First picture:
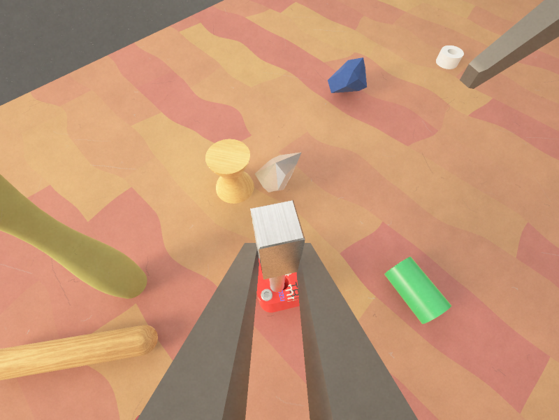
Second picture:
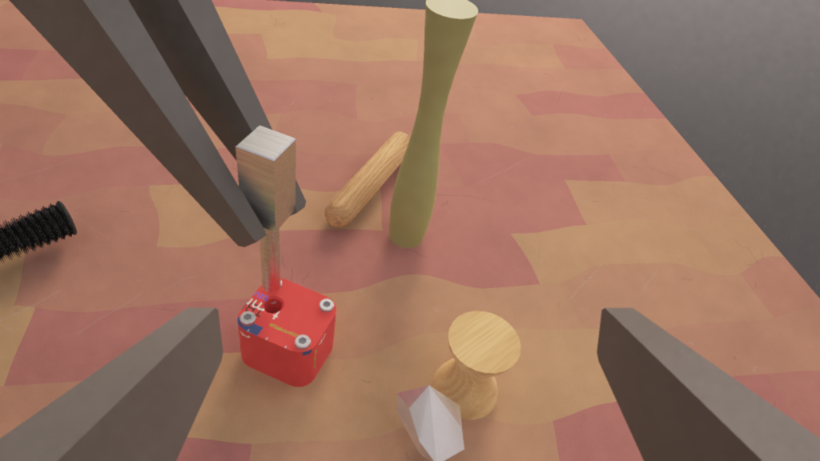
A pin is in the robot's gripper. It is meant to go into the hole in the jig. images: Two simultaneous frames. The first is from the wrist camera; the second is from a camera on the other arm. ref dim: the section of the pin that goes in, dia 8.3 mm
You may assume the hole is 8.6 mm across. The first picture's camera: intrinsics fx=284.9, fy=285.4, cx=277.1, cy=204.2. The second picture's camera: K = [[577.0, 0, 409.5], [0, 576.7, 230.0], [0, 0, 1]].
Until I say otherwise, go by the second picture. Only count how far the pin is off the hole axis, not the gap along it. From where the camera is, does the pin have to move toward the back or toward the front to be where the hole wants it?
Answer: front
